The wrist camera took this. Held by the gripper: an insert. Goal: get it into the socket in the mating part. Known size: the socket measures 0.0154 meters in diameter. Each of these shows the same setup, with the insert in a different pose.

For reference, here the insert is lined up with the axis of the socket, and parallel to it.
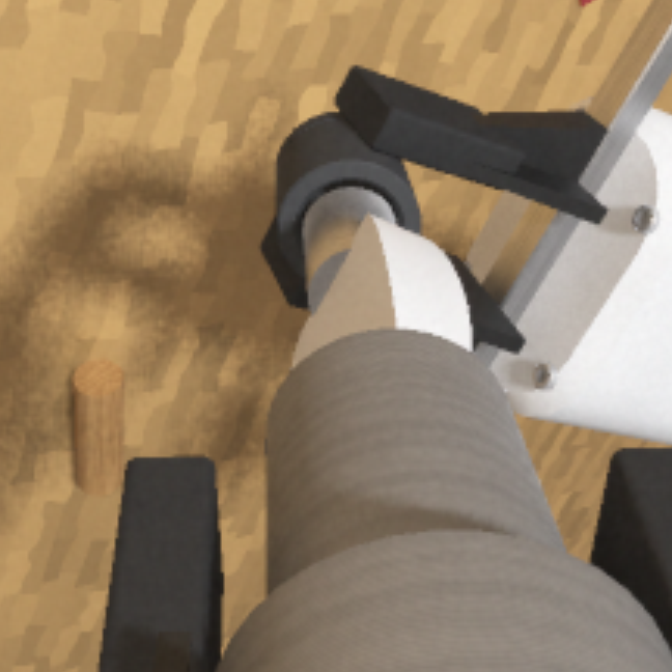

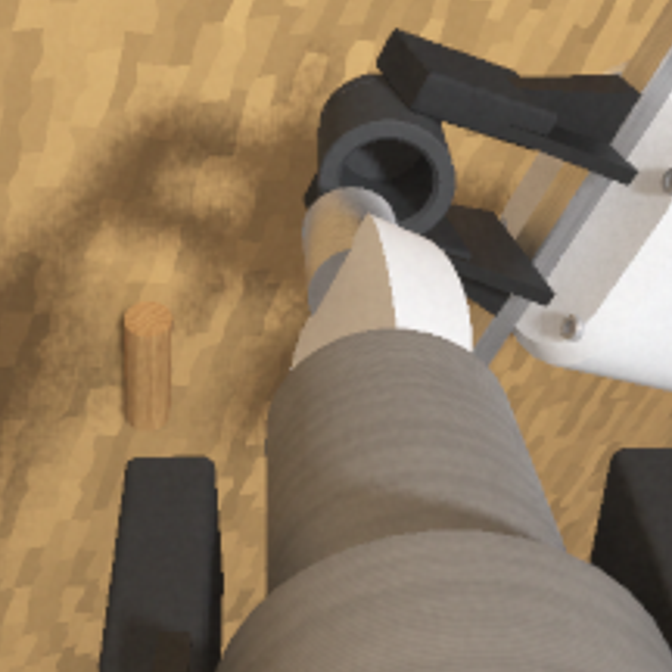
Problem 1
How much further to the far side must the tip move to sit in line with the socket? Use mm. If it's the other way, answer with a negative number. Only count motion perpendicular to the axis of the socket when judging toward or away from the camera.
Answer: -1.4

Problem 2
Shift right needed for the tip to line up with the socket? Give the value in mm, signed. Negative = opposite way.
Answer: +6.6

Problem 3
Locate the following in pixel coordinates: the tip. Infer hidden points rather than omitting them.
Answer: [349, 229]

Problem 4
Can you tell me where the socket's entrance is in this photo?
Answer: [386, 184]

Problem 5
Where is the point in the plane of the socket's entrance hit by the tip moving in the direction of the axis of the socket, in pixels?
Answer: [347, 195]

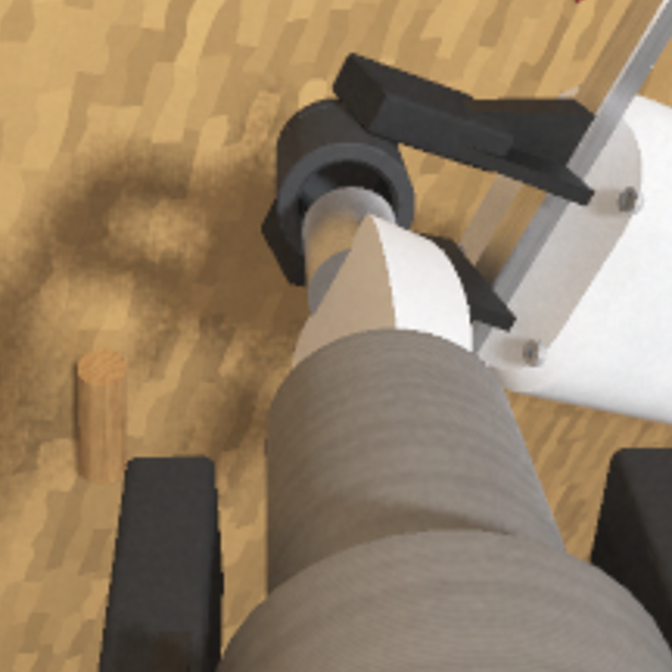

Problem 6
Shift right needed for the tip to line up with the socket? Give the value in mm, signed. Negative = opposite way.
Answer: +0.1

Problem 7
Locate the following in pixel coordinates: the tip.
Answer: [349, 229]

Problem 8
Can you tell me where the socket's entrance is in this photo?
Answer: [346, 208]

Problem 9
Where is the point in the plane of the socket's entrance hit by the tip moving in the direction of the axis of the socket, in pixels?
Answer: [345, 208]

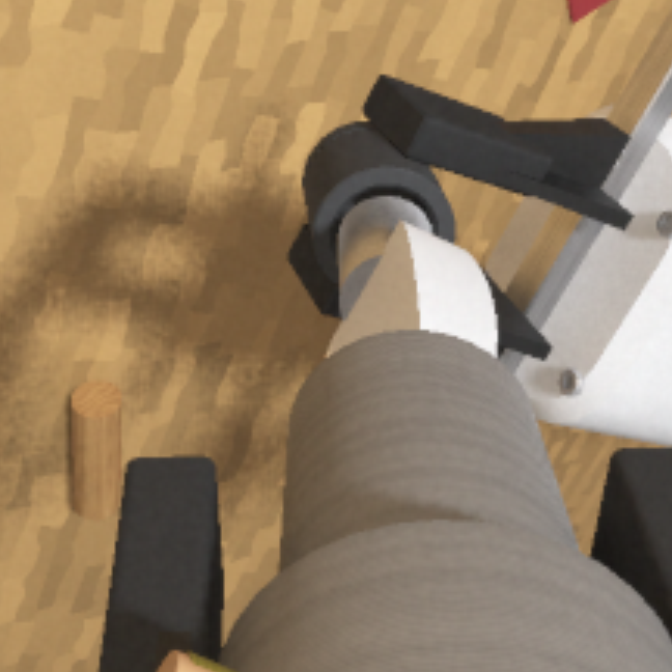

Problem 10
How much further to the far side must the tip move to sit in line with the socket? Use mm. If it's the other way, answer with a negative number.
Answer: 0.0

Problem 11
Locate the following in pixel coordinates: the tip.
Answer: [385, 238]

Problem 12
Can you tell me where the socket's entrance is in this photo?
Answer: [384, 235]

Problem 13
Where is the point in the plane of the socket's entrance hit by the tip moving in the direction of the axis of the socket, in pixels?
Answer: [384, 235]

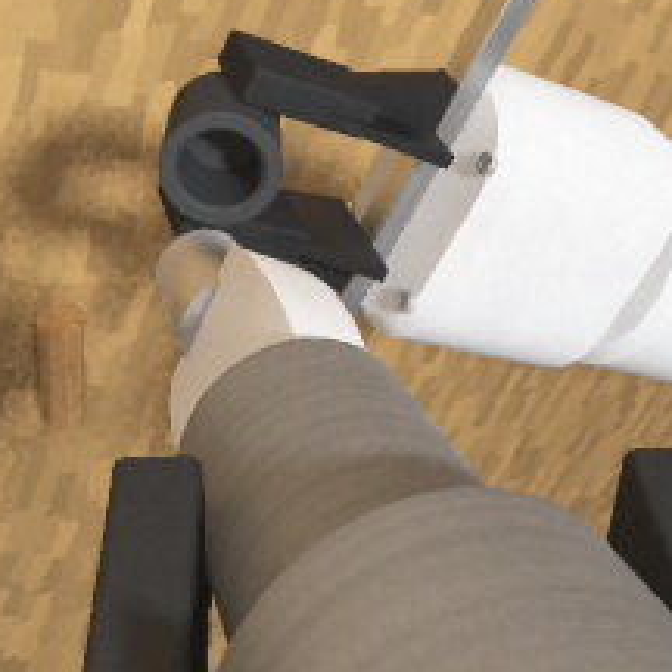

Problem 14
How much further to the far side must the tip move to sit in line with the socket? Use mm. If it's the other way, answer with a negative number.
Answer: -4.1

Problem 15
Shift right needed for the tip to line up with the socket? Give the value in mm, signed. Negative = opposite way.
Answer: +1.5

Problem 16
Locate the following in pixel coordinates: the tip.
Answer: [201, 272]

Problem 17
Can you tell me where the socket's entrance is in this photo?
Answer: [220, 171]

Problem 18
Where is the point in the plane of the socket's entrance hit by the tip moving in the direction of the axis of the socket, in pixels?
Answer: [209, 191]

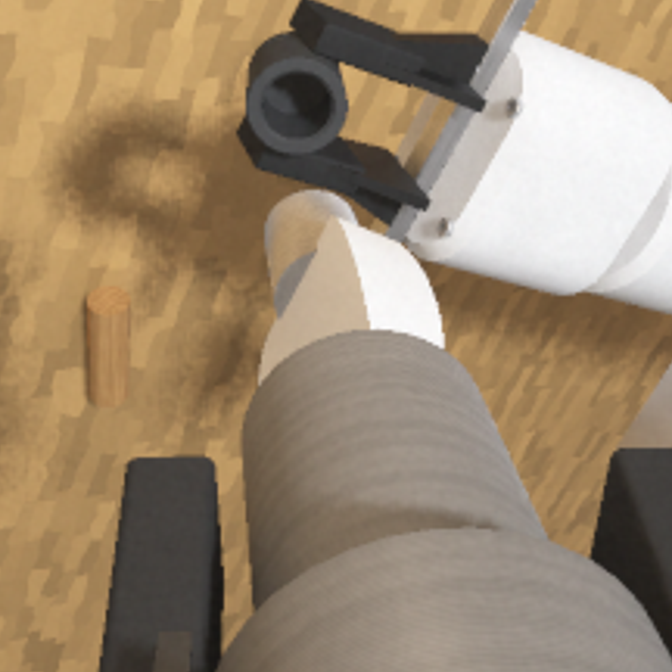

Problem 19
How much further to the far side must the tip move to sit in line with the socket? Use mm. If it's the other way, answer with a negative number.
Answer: +2.9

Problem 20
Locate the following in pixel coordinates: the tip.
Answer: [310, 231]

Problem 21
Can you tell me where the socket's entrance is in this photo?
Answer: [296, 107]

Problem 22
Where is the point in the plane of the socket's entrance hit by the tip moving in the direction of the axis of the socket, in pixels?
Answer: [296, 94]

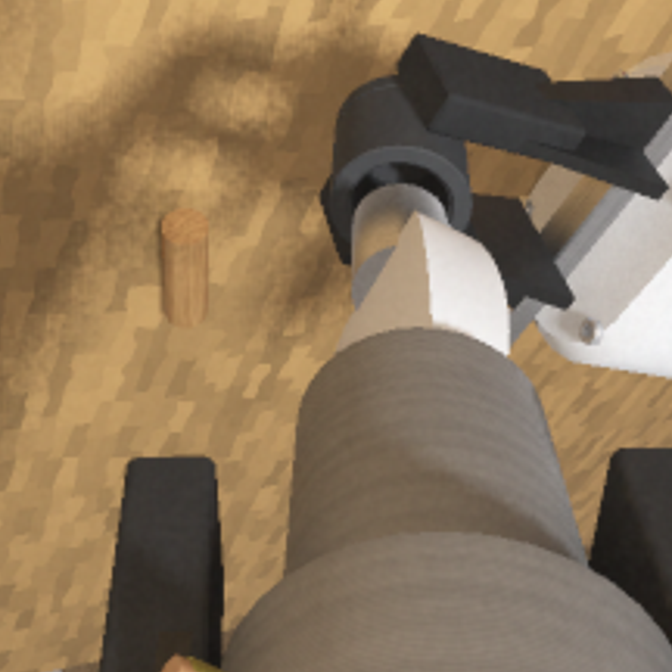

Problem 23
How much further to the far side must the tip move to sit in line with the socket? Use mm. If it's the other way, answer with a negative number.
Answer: 0.0

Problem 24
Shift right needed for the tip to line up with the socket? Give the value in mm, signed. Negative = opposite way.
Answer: 0.0

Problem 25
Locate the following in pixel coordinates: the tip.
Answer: [399, 225]

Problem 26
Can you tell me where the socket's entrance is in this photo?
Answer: [399, 207]

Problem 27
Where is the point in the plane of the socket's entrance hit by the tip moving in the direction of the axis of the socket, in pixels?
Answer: [399, 206]

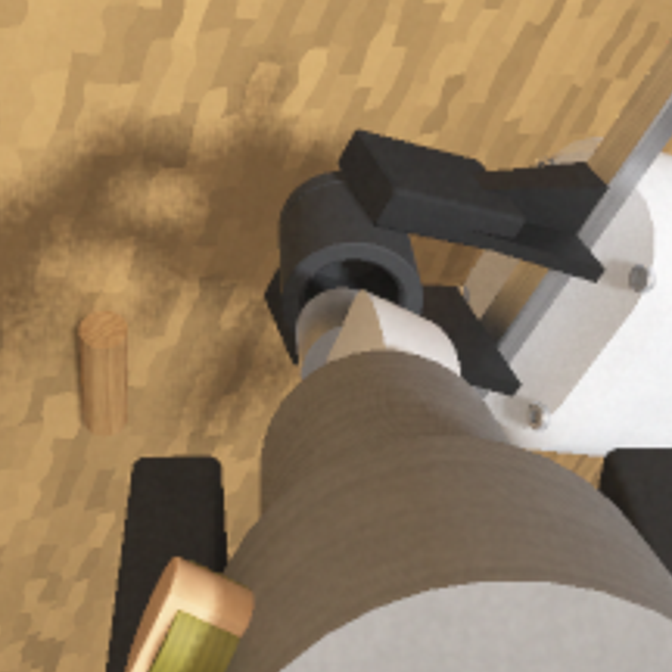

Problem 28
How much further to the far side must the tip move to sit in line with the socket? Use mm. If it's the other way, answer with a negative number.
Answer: -3.3

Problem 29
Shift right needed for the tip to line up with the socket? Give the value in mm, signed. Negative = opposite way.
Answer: +2.3

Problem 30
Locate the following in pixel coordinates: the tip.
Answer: [341, 332]

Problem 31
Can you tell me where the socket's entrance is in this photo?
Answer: [352, 303]

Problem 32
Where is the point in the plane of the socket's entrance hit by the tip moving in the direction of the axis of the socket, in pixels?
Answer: [340, 322]
